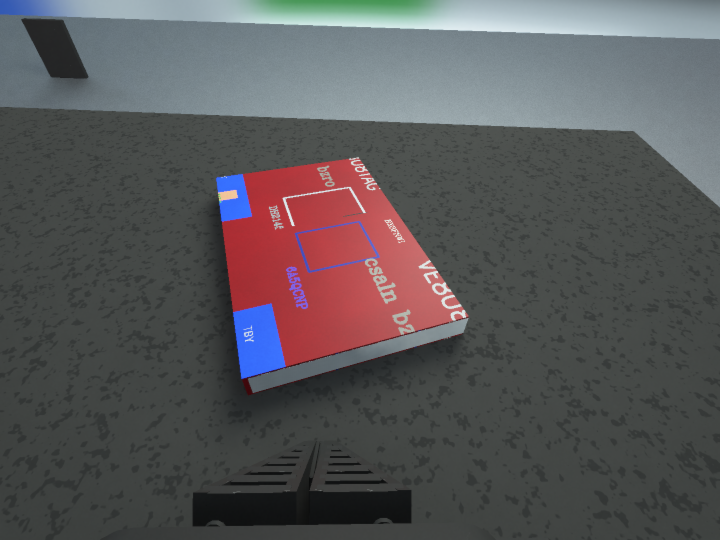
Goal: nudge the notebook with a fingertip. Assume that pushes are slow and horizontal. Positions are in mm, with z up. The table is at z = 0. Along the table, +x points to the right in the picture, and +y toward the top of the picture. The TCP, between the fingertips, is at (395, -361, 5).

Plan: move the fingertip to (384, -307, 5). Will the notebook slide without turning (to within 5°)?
Yes
